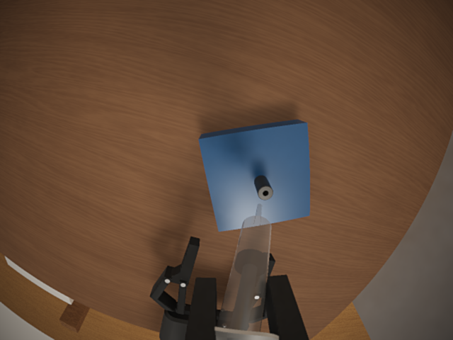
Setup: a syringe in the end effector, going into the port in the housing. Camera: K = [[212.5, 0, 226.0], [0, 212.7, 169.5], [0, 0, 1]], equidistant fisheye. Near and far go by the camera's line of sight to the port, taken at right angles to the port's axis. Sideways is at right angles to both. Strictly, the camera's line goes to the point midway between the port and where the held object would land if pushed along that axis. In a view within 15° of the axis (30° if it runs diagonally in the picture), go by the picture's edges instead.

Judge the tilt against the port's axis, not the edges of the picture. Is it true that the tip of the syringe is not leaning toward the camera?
No
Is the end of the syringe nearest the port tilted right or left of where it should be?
right
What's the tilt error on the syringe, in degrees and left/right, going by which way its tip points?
15° right
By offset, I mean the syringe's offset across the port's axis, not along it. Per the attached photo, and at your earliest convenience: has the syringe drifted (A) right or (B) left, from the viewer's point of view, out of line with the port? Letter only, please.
B
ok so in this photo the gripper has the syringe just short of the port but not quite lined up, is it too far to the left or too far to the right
too far to the left
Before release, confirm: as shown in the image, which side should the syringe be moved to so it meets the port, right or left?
Right
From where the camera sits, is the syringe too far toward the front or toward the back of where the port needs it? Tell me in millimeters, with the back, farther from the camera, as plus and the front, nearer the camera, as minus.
+3 mm
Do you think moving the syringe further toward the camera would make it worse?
No
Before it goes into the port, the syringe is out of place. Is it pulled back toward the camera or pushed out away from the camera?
Pushed out
